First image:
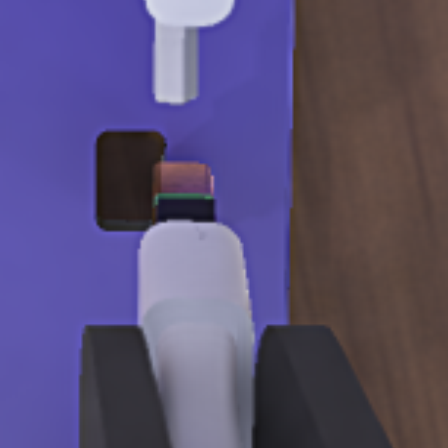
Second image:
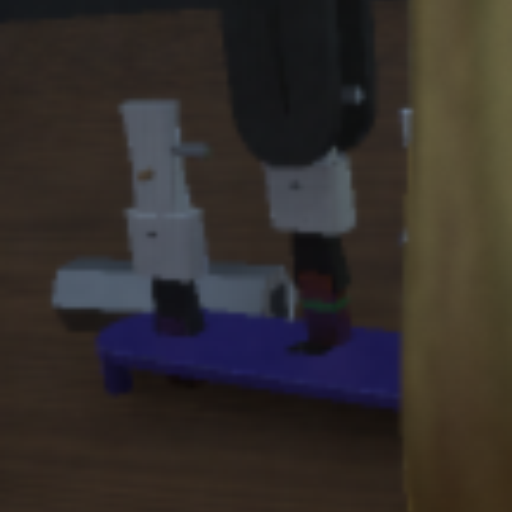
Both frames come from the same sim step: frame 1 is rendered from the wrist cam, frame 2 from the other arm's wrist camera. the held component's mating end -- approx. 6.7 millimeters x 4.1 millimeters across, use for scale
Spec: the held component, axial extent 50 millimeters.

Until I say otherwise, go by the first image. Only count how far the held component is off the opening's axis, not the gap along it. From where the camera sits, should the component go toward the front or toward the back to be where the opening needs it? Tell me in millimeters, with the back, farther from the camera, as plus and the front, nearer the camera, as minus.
-2.5 mm

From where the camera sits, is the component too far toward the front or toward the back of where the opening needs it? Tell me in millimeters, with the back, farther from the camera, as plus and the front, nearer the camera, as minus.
+2.5 mm

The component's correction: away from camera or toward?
Toward the camera.

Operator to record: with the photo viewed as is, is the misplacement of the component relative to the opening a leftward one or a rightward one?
Rightward

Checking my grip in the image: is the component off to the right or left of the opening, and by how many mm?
Right, 3.1 mm

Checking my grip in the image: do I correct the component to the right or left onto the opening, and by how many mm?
Left, 3.1 mm

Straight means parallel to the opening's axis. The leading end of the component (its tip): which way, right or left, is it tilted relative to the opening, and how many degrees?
Right, 4°

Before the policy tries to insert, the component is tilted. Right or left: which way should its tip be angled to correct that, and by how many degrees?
Left, 4 degrees

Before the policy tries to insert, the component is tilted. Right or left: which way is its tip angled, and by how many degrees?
Right, 4 degrees
